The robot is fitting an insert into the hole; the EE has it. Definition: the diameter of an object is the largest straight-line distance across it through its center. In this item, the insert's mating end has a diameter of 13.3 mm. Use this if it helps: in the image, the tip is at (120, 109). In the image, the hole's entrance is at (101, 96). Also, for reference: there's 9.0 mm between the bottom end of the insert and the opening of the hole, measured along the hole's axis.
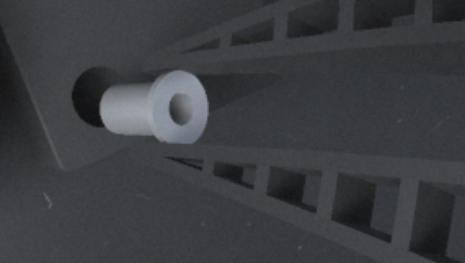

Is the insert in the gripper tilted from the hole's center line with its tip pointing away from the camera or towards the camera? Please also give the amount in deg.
Towards, 16.8°
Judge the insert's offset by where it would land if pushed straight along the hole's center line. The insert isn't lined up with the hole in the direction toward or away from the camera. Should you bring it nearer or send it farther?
Nearer
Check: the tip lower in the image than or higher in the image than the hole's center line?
Lower
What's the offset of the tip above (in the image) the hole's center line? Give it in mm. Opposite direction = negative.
-3.8
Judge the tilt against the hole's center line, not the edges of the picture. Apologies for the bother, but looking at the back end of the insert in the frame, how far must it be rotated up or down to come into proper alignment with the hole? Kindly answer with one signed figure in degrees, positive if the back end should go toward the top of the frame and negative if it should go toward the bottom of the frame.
+2.5°
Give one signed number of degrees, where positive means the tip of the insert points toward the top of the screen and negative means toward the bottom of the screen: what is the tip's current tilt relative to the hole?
2.5
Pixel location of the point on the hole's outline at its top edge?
(98, 66)
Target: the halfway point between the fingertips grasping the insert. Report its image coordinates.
(144, 108)
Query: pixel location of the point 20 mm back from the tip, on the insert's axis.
(171, 108)
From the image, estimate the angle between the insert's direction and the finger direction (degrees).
0.0°
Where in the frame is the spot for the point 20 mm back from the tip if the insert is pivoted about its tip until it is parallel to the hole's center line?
(150, 107)
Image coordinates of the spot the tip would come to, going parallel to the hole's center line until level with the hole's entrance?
(109, 109)
